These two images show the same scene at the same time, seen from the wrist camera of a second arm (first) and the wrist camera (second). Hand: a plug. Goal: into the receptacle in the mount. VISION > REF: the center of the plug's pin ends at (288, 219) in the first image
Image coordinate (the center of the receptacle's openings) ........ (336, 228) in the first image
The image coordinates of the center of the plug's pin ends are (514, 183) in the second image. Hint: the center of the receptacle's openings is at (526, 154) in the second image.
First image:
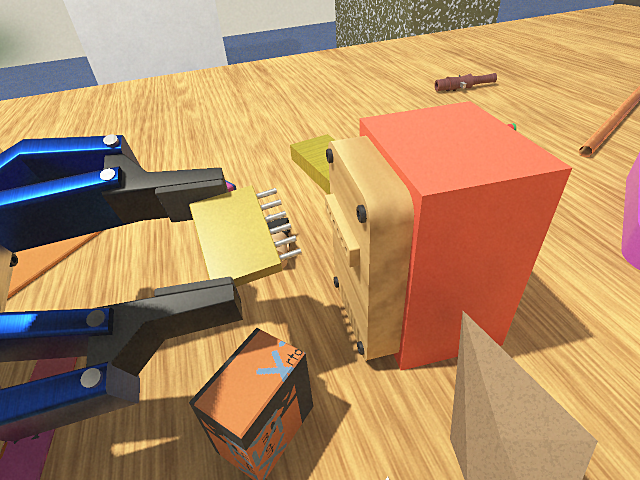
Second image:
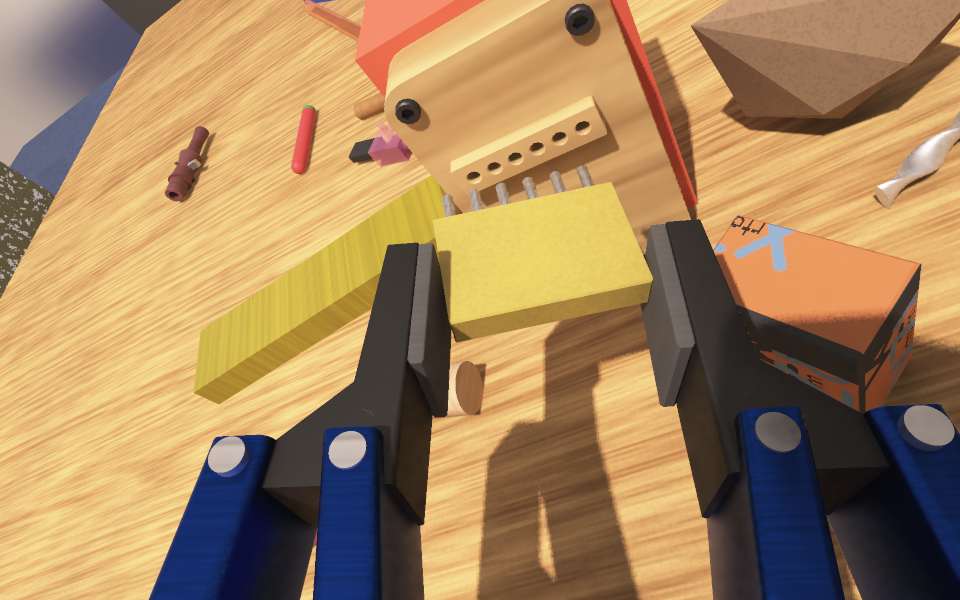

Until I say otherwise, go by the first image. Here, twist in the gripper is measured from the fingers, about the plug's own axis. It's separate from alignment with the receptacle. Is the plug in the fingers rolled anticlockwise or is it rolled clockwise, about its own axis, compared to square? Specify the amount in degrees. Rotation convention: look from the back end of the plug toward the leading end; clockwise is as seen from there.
0°

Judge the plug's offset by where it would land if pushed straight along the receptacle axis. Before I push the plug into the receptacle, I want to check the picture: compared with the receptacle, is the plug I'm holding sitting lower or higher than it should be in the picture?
higher

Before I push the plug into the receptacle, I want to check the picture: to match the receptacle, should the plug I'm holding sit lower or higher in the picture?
lower

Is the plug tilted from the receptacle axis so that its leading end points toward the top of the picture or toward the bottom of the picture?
Up

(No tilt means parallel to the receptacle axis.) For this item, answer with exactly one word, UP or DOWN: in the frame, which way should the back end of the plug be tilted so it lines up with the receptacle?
UP

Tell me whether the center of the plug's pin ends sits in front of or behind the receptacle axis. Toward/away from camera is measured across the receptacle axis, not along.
In front

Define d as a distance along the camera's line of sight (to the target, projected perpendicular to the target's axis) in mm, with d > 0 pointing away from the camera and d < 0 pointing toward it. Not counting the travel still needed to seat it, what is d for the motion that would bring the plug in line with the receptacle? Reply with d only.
4.4

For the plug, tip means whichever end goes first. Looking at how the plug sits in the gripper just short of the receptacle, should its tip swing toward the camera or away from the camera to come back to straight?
Its tip should swing 2° toward the camera.

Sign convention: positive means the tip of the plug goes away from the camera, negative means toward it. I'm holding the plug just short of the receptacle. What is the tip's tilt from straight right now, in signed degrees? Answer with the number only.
2

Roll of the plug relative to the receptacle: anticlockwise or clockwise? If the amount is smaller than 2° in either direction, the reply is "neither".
Clockwise

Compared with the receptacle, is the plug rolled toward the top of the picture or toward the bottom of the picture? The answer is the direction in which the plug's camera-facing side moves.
Down
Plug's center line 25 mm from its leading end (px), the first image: (214, 243)
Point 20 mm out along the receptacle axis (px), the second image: (534, 222)
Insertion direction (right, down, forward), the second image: [-0.03, -0.81, 0.59]
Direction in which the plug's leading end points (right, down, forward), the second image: [-0.16, -0.80, 0.57]
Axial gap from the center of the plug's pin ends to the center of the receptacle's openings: 16.3 mm
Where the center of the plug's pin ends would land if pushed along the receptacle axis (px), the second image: (509, 128)
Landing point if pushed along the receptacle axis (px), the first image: (335, 210)

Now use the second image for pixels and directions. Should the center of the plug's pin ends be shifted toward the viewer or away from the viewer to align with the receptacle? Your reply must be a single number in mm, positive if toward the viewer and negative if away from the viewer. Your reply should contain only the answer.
-7.0

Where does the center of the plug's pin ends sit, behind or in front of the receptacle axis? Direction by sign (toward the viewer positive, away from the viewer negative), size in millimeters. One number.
7.0
